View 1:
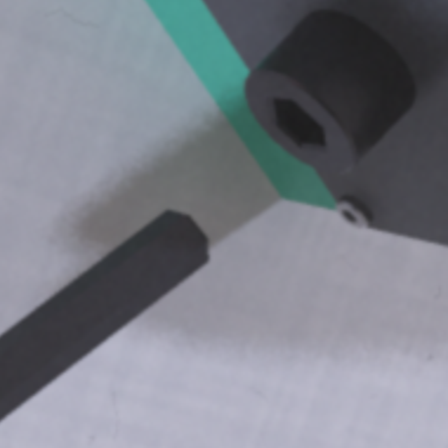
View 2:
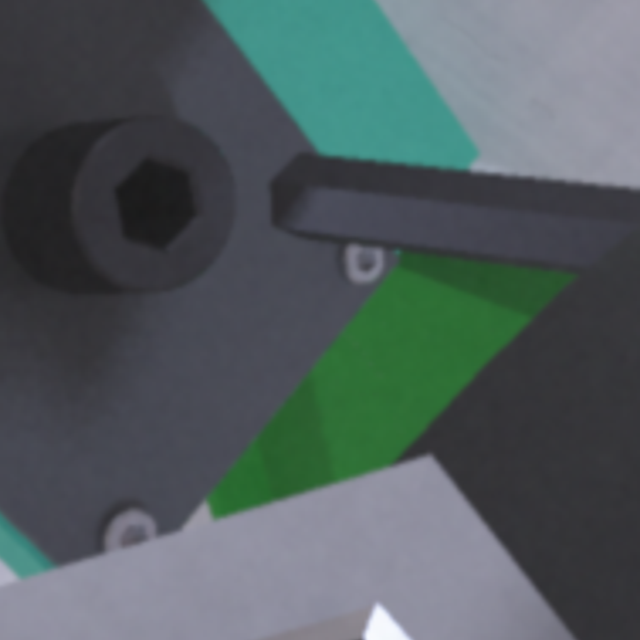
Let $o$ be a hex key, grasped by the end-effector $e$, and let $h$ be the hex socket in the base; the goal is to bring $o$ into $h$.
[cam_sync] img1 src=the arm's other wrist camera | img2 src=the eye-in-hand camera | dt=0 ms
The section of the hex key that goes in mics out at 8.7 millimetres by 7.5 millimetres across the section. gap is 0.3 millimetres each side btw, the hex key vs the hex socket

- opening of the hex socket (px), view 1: (296, 124)
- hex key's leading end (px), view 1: (191, 233)
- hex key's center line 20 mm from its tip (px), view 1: (70, 324)
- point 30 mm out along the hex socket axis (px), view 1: (137, 288)
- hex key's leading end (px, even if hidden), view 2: (297, 195)
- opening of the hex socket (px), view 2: (160, 203)
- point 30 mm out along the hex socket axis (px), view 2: (371, 191)
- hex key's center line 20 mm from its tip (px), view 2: (465, 215)
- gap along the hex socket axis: 19.9 mm
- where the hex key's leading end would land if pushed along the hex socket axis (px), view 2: (160, 203)
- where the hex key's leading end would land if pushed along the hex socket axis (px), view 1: (296, 124)

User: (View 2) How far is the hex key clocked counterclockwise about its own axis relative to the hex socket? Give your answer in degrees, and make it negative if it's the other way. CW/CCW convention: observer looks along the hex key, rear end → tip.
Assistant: -1

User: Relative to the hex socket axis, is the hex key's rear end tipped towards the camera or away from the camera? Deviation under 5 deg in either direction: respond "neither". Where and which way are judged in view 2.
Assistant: away

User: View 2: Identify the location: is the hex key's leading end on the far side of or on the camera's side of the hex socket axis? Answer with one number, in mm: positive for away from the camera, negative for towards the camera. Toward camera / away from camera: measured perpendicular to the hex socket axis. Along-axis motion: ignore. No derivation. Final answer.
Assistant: 0.1

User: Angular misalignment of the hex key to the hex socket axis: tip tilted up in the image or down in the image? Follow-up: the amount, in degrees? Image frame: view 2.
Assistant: 8 deg up

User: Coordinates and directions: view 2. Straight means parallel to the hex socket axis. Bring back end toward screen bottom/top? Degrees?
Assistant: Toward screen top, 8°

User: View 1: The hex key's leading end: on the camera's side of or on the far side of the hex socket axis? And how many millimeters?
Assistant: 0.1 mm to the far side
